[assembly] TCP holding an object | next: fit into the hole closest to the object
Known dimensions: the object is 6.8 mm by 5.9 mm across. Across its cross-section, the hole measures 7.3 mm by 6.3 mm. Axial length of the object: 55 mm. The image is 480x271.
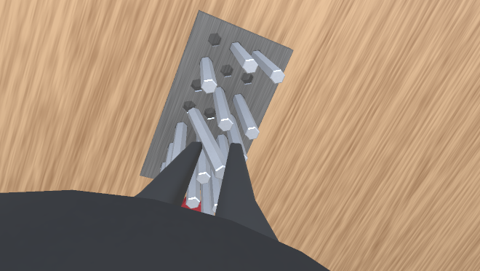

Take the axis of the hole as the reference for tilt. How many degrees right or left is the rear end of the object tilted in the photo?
13° right.
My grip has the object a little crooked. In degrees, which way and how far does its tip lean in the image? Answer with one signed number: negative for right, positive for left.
13°
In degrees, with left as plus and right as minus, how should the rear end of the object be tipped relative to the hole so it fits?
+13°
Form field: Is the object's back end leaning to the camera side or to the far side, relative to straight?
The back end leans 4° to the far side.
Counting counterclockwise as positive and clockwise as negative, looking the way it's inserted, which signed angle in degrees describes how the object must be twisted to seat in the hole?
-21°
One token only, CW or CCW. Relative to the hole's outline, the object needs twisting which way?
CW
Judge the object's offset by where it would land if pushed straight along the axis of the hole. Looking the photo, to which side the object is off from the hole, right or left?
Right
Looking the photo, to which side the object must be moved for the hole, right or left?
Left
